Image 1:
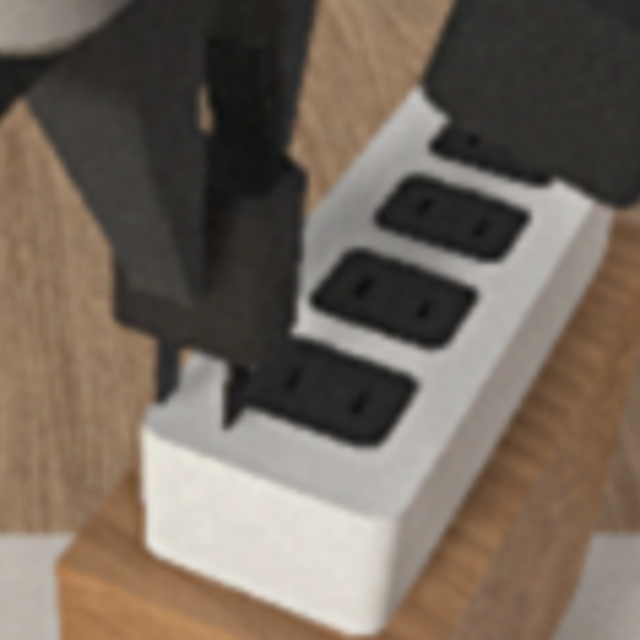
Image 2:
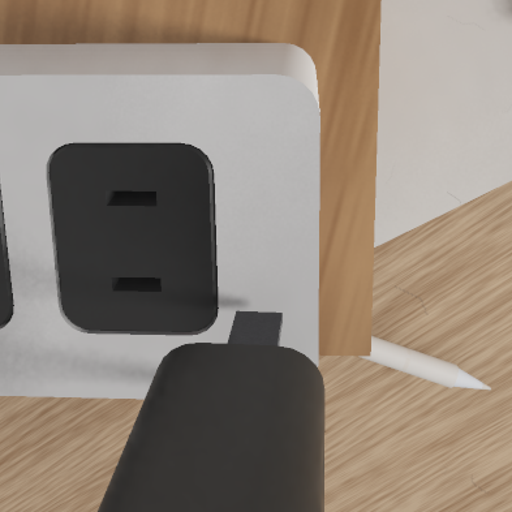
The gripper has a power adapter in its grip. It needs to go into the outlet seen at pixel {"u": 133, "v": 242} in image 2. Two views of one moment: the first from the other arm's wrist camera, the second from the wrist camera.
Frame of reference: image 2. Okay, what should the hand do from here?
Swing the power adapter's rear end 3° right, pivoting on its tip. Move the power adapter 21.2 mm left and 10.2 mm towards the camera. Then slide it straight in.

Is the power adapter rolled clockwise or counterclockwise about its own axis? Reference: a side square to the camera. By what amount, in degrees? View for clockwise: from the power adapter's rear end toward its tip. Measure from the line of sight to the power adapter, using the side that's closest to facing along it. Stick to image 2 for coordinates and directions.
11° counterclockwise
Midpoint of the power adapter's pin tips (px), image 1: (200, 409)
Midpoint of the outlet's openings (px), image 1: (328, 389)
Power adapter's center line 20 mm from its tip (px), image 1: (204, 315)
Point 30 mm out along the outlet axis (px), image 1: (340, 253)
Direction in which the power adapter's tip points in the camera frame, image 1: [0.00, 0.74, 0.67]
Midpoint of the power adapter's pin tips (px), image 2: (260, 356)
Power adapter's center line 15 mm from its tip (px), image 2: (247, 426)
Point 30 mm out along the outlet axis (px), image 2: (64, 365)
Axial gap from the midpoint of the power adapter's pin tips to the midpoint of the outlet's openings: 2.0 mm
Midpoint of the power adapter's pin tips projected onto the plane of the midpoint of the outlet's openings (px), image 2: (261, 348)
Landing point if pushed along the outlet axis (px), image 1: (200, 417)

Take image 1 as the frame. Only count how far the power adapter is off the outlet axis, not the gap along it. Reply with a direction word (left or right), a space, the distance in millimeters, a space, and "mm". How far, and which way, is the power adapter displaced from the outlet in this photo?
left 21.7 mm

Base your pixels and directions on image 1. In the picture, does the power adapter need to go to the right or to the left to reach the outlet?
It needs to go to the right.
